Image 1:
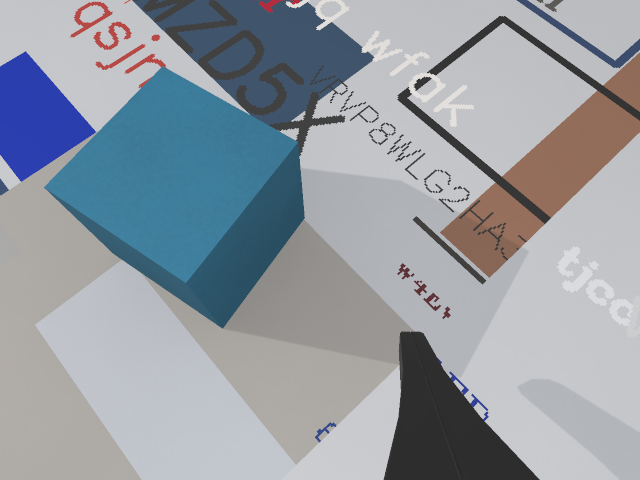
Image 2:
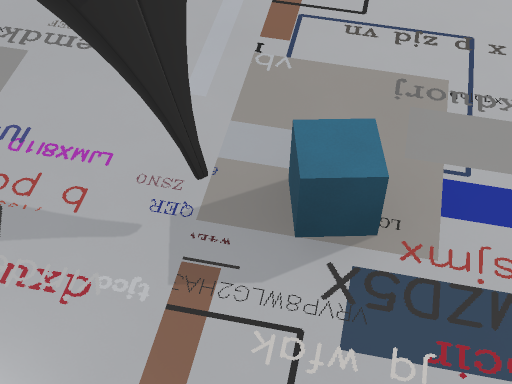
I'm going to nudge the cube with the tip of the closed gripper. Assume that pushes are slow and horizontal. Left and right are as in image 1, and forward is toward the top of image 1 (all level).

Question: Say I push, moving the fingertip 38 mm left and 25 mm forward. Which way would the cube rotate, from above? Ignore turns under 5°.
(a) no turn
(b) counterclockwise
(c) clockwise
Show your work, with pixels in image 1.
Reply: The push goes from [410, 338] to [223, 223].
In image 1, it goes mostly left.
The center of mass is at [194, 205].
The push's line passes through the center of mass.
Pushing left, through the center of mass, slides it with almost no turn.
Answer: a

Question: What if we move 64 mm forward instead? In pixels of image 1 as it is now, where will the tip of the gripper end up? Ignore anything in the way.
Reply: [391, 74]

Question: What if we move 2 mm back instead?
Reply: [410, 349]

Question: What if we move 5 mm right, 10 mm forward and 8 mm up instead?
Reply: [441, 276]
